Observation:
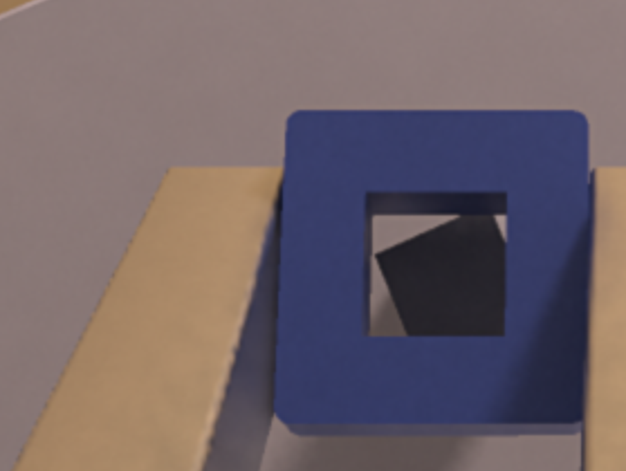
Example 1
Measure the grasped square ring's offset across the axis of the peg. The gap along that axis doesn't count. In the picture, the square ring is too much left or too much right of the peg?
Too much left
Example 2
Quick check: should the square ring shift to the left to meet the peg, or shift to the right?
It should shift to the right.
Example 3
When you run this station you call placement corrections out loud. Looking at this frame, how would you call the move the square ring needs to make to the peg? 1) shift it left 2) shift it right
2
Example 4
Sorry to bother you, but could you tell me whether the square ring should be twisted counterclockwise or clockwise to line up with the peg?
Counterclockwise
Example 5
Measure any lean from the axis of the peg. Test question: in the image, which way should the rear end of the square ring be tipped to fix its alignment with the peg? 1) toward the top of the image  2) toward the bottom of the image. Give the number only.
2
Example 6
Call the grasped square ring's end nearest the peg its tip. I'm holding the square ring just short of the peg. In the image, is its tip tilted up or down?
Down
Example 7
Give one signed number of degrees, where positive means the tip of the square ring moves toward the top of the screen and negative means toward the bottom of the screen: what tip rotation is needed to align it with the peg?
8
